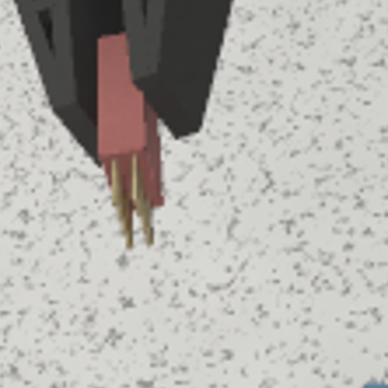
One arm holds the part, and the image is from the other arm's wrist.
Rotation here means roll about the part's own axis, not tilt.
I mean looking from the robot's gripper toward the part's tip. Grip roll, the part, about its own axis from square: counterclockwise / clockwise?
counterclockwise
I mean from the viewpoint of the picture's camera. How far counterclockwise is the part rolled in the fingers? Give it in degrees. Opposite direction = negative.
-14
